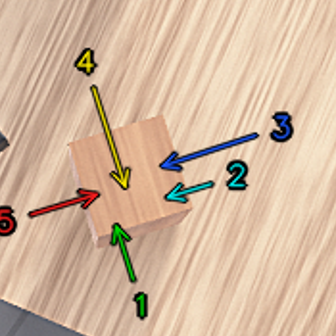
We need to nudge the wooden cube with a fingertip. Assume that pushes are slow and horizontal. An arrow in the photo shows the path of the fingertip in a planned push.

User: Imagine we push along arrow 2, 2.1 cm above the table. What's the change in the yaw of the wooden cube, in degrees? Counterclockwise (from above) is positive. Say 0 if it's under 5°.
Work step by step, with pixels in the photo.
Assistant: The push goes from (211, 184) to (168, 197).
In the photo, it goes mostly left.
The center of mass is at (127, 185).
The push's line passes below the center of mass.
Pushing left, below the center of mass, turns it clockwise.
Answer: -10
